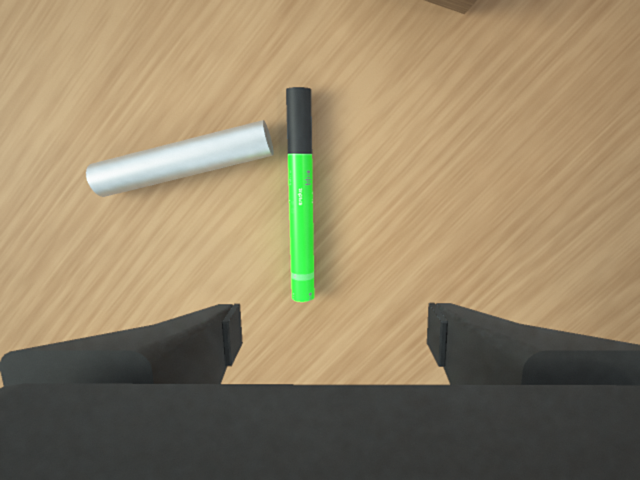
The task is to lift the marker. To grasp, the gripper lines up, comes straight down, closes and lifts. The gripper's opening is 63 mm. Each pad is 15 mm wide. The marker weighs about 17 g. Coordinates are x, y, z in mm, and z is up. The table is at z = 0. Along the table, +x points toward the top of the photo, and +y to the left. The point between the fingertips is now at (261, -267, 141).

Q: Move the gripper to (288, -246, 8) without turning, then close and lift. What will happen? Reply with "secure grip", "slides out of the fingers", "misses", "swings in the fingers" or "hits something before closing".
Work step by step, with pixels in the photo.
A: Open fingertips: (256, 202) and (349, 200)
Their height above the table: 8 mm
Way in: clear.
The fingers overlap it by 8 mm from their tips.
Width at the pads: 15 mm
Once gripped, the pads press on it about 5° from head-on.
Weight: about 17 g
Center of mass: (301, 199), 2 mm horizontally from the middle of where it's gripped
The pads can hold that.
Answer: secure grip

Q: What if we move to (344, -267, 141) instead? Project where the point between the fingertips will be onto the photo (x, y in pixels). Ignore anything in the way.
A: (335, 59)

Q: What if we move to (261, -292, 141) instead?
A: (409, 324)

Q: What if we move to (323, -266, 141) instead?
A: (332, 135)

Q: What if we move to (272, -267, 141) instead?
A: (333, 293)

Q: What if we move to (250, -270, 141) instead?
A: (342, 354)

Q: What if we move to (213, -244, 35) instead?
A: (297, 322)

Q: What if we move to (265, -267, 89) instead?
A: (333, 268)

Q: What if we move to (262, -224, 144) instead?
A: (206, 321)
